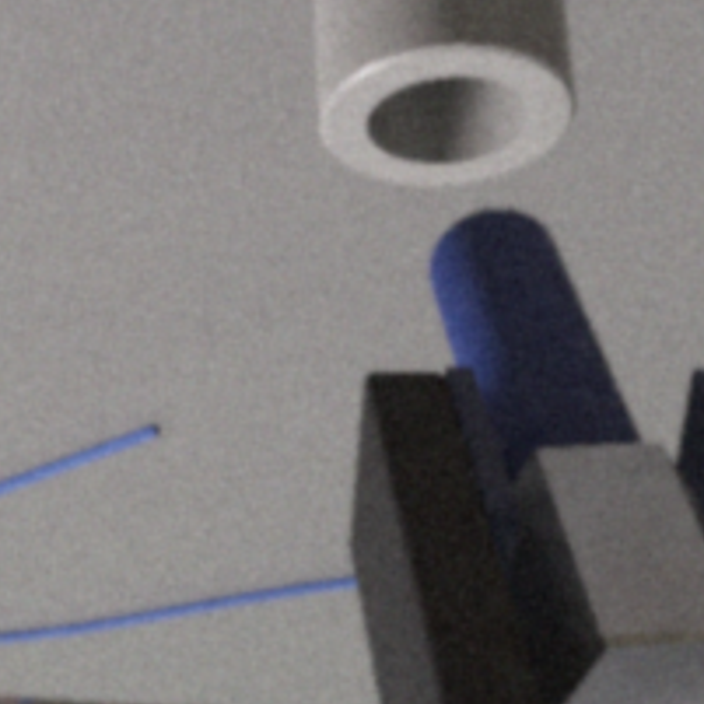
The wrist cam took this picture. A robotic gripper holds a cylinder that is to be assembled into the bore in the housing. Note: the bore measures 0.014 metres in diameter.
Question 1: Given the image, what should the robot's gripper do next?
Swing the cylinder's tail end 6.8° to the left and 34.1° away from the viewer, pivoting on its tip. Move the cylinder 3 mm to the left. Then slide it straight in.
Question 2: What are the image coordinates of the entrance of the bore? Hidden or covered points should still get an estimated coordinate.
(447, 121)
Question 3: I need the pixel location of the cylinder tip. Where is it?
(493, 266)
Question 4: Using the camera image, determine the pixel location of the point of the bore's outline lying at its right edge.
(529, 113)
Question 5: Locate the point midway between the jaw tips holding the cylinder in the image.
(567, 457)
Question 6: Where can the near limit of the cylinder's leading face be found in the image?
(483, 209)
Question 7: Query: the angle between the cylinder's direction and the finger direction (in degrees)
0.0°
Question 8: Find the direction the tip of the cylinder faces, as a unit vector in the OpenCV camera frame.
[0.02, -0.49, 0.87]
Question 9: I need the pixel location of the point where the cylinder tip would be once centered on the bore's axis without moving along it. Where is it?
(458, 271)
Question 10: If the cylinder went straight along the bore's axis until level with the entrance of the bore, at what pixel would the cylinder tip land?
(480, 116)
